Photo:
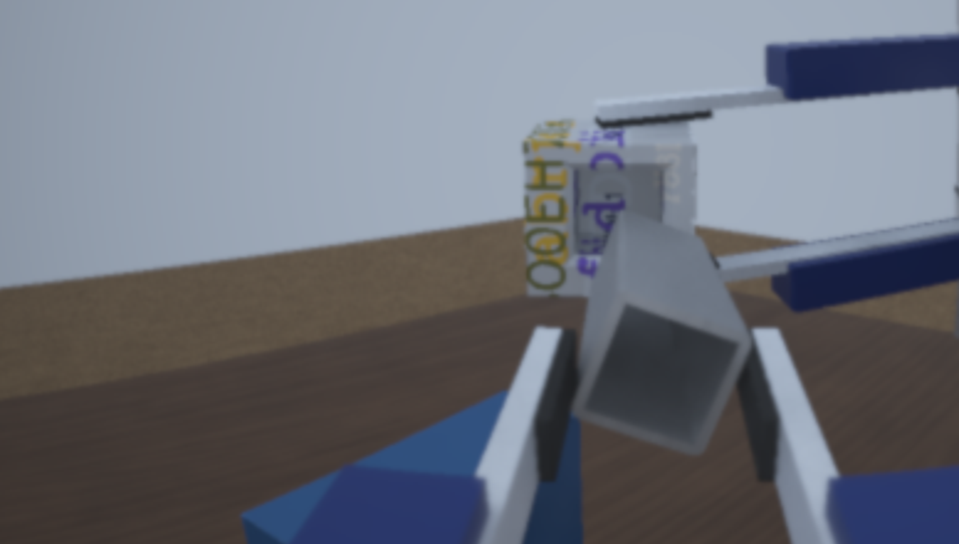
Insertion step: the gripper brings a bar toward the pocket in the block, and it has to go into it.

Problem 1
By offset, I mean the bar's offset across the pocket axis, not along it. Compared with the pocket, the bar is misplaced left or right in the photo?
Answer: Right
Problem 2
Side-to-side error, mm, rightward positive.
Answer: 7 mm
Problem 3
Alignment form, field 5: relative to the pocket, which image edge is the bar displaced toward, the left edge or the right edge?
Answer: Right edge
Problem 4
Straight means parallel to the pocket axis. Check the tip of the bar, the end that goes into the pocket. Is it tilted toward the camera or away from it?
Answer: Away from it
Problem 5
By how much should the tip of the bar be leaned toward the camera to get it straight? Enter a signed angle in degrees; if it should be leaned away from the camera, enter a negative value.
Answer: 6°
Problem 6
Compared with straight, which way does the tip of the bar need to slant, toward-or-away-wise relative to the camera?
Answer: Toward the camera
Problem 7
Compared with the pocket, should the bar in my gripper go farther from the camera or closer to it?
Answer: It should go closer to the camera.
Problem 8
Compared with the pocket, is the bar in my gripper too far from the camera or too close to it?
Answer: It's too far from the camera.
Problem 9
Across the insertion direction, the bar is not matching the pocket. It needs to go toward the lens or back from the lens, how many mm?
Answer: Toward the lens, 9 mm.
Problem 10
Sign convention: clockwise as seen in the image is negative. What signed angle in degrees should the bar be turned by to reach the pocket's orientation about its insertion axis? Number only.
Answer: 21
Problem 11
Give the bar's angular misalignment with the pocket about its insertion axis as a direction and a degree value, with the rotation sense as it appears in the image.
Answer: clockwise 21 deg
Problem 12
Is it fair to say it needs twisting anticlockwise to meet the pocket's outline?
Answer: Yes
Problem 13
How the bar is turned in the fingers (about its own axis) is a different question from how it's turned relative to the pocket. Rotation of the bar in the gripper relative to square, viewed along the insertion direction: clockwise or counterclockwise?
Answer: Clockwise
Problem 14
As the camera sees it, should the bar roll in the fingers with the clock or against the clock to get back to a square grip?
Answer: against the clock
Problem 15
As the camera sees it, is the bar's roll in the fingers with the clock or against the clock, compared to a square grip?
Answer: with the clock
